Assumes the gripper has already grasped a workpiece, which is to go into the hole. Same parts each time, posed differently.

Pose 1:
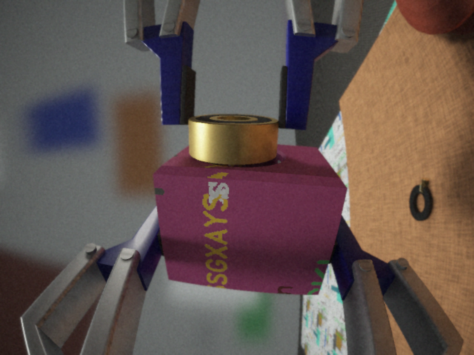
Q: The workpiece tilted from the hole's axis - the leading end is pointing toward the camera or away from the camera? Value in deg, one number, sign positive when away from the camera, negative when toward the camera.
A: 0
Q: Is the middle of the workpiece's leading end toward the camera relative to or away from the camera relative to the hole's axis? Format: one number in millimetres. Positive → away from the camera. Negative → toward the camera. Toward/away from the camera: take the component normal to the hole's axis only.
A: -1.7

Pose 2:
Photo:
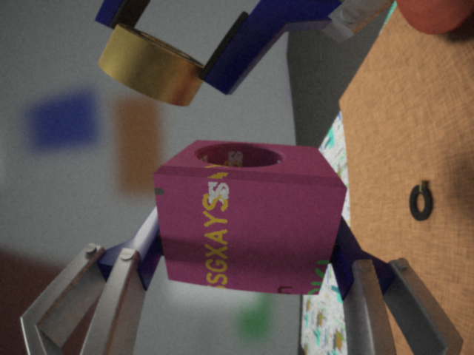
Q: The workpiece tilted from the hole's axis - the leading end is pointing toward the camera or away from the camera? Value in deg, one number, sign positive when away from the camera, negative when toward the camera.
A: +10
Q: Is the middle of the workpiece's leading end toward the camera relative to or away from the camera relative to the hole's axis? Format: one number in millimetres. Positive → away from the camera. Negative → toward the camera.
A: -10.6

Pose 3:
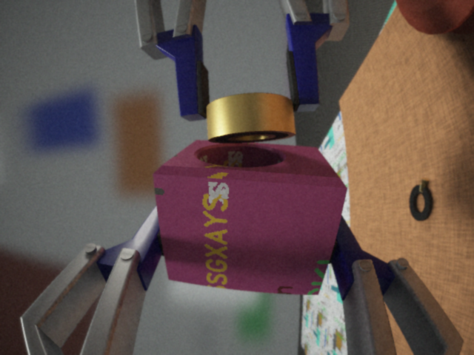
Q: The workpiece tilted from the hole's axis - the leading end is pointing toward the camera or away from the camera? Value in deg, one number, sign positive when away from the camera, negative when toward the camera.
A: -19
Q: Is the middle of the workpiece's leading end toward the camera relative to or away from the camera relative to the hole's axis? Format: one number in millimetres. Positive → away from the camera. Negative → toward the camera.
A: -0.5

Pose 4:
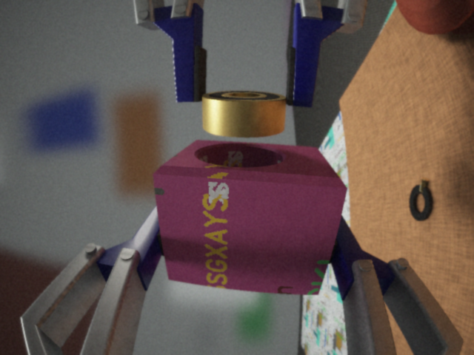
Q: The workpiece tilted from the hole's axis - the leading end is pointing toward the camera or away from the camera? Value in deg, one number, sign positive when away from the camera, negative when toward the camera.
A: +6
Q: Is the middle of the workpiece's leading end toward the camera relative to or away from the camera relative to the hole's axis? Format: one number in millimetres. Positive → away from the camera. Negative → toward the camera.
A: +6.9

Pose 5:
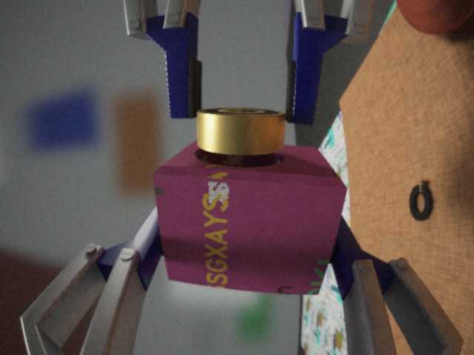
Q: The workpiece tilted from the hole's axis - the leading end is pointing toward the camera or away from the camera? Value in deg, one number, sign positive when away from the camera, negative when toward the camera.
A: 0
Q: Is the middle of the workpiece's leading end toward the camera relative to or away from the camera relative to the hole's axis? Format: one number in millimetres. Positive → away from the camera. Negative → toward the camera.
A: 0.0
